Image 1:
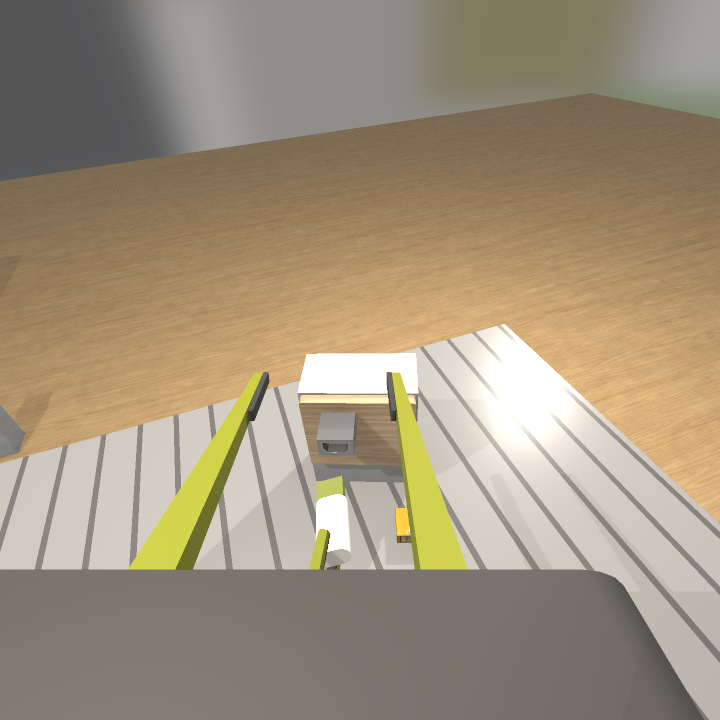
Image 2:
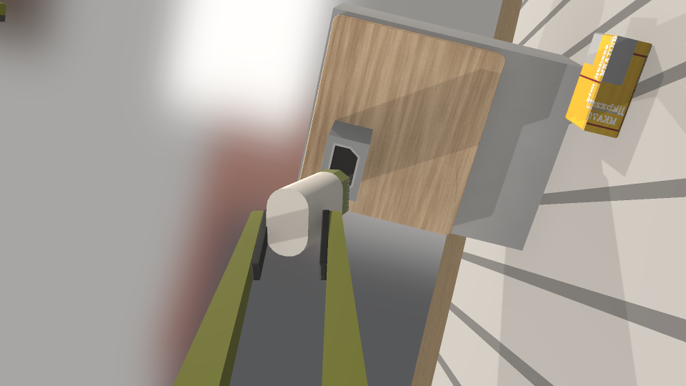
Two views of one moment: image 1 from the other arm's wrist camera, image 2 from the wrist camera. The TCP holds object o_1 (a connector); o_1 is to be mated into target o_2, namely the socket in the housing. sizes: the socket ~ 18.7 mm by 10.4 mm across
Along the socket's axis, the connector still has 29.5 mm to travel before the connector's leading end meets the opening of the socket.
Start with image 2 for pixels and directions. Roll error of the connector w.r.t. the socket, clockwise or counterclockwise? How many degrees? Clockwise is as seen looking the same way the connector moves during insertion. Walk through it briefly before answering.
Across its tip, its midline runs from x=336, y=216 to x=337, y=169
Matched to the socket, that would run from x=331, y=215 to x=342, y=170
So it's rolled about 12° counterclockwise
Answer: Counterclockwise, 12°
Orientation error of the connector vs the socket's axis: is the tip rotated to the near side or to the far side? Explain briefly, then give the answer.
Tip at x=336, y=193
50 mm back along its center line: x=294, y=218
If it were straight, that would be at x=319, y=249
The difference has a component of 20.4 px to the near side
At about 2.99 px/mm, that's 20.4 / 2.99 = 6.8 mm
Its tail end leans asin(6.8 / 50) = 8° that way, so its tip points to the far side
Answer: Far side
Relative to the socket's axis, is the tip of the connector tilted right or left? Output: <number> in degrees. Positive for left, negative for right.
-12
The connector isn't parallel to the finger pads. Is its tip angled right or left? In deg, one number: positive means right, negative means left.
14
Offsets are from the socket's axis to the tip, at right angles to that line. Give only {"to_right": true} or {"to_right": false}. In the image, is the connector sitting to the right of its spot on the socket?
{"to_right": true}
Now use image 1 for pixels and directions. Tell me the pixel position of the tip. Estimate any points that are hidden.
x=331, y=483
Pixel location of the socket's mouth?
x=335, y=447
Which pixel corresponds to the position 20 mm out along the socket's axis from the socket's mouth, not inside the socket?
x=332, y=471
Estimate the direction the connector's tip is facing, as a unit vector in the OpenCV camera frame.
[-0.08, -0.49, 0.87]
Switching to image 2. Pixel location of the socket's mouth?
x=342, y=168
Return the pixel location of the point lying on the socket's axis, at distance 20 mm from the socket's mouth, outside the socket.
x=337, y=184
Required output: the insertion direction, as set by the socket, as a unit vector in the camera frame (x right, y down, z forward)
[0.09, -0.34, 0.93]
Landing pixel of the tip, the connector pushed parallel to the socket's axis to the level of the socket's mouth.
x=344, y=169
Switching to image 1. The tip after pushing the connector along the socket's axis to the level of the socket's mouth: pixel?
x=335, y=448
